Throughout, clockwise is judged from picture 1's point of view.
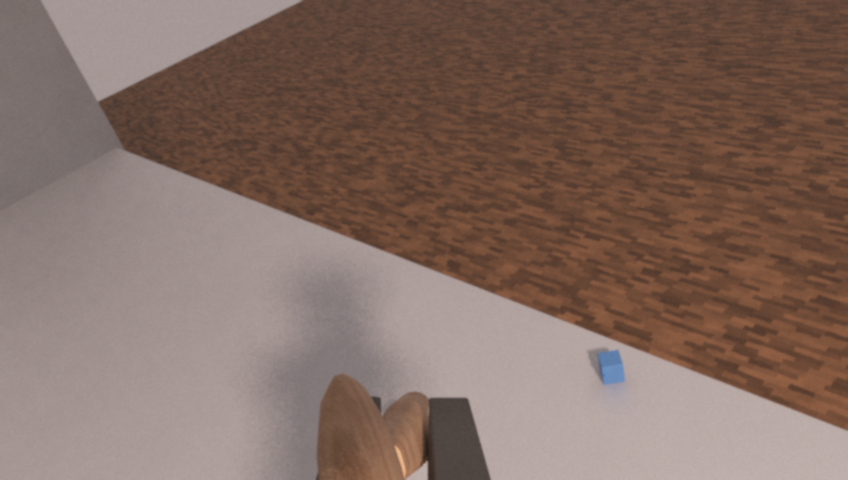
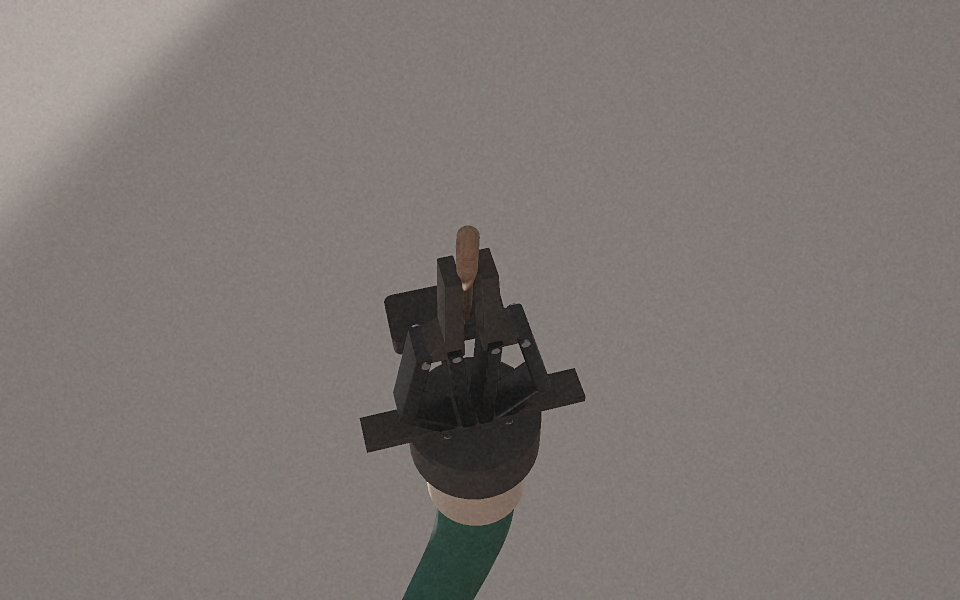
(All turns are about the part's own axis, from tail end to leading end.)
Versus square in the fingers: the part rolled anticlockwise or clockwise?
anticlockwise
